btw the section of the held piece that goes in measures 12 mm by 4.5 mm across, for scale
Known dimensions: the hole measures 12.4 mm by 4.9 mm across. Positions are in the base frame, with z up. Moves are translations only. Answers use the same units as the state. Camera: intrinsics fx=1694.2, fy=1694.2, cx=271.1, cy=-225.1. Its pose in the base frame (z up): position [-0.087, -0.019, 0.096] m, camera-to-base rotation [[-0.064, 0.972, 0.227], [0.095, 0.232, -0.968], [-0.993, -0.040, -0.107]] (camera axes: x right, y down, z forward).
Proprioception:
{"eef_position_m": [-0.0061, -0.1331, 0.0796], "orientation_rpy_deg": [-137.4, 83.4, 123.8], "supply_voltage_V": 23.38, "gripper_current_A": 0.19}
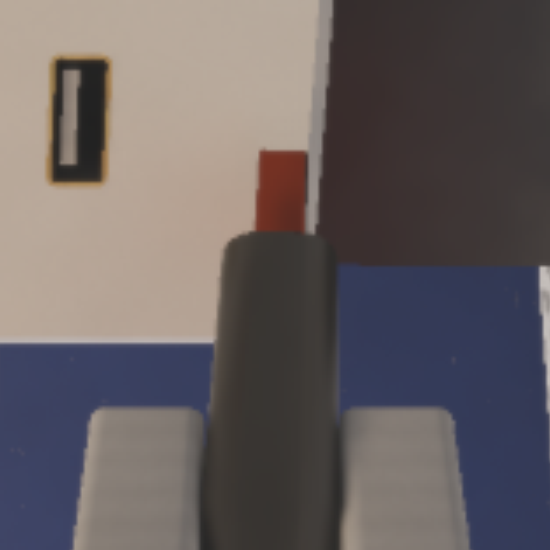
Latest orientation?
[-137.4, 83.4, 123.8]
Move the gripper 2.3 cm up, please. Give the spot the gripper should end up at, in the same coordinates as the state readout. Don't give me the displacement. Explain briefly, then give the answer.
Now at [-0.0061, -0.1331, 0.0796]
Move by [0.0000, 0.0000, 0.0230]
x: -0.0061 + 0.0000 = -0.0061
y: -0.1331 + 0.0000 = -0.1331
z: 0.0796 + 0.0230 = 0.1026
Final answer: [-0.0061, -0.1331, 0.1026]
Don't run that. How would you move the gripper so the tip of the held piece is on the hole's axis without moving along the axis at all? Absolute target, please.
[-0.0121, -0.1331, 0.0988]
